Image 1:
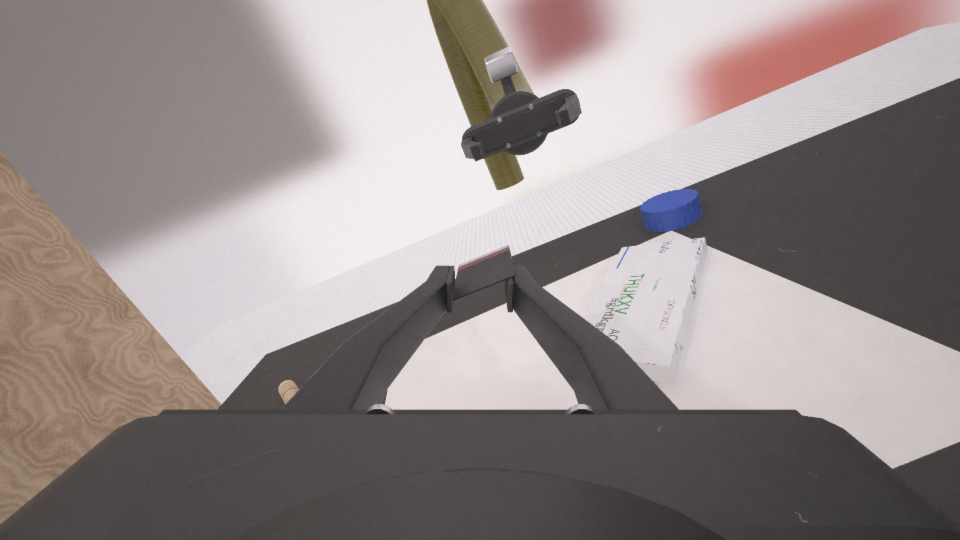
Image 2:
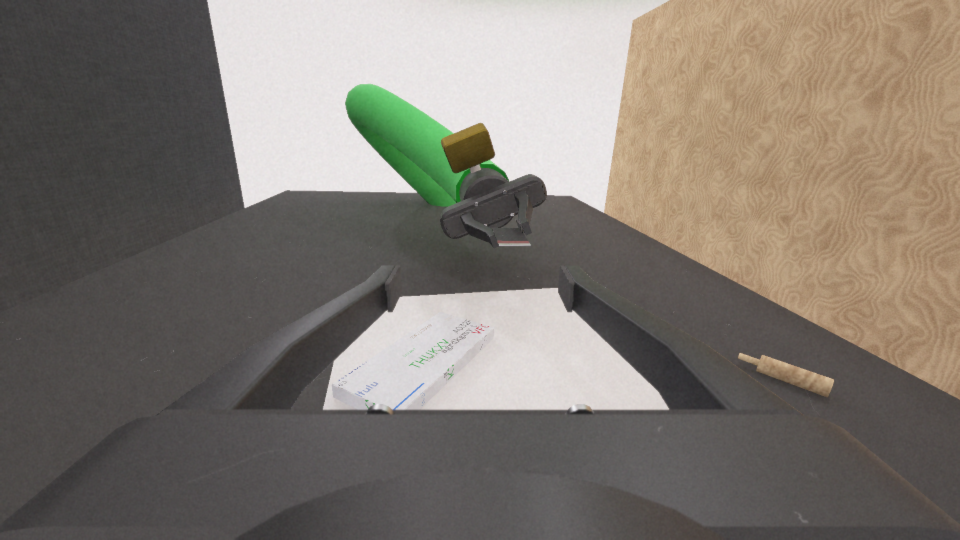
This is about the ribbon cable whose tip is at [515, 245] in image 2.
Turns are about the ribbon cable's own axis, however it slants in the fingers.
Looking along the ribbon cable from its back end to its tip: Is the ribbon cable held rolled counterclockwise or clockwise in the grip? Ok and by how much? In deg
counterclockwise, 23 degrees

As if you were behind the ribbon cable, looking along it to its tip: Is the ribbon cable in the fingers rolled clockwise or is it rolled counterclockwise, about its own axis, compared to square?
counterclockwise

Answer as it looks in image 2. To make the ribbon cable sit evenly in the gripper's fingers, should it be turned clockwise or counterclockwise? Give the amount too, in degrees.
counterclockwise, 23 degrees
